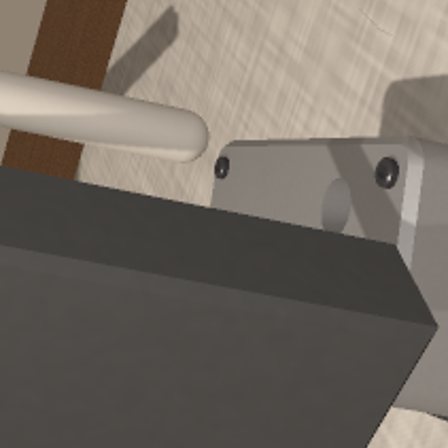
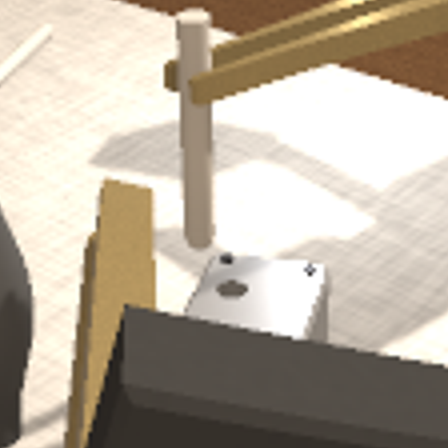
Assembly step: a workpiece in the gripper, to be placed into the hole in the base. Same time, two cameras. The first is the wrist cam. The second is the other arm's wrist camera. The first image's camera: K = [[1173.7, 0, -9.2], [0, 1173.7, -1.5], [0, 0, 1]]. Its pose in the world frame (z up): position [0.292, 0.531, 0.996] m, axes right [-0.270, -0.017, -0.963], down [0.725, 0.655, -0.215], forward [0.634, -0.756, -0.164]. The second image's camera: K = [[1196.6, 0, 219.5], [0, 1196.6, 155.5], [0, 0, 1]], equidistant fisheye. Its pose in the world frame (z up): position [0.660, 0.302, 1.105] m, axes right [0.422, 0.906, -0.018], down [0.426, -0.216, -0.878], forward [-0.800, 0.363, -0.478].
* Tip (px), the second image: (200, 247)
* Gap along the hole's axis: 1.83 cm
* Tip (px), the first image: (206, 141)
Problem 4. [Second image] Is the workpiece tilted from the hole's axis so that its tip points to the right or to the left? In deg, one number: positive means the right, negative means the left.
0.0
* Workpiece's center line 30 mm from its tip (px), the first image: (18, 101)
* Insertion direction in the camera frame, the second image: [0.02, 0.88, 0.48]
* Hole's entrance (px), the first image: (335, 207)
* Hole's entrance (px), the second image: (231, 289)
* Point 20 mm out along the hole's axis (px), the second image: (230, 229)
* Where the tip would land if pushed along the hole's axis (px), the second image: (202, 302)
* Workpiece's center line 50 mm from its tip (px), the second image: (194, 77)
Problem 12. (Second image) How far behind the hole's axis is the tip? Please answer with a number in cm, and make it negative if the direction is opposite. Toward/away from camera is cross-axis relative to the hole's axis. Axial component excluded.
-0.61
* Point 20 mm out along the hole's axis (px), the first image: (209, 181)
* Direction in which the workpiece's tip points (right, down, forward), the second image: [0.02, 0.88, 0.48]
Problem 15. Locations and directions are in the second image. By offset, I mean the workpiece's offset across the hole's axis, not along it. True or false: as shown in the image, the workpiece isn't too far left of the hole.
False
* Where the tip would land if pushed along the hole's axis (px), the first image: (316, 164)
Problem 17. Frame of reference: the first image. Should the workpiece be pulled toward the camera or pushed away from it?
pulled
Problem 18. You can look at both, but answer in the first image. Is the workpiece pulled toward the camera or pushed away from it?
pushed
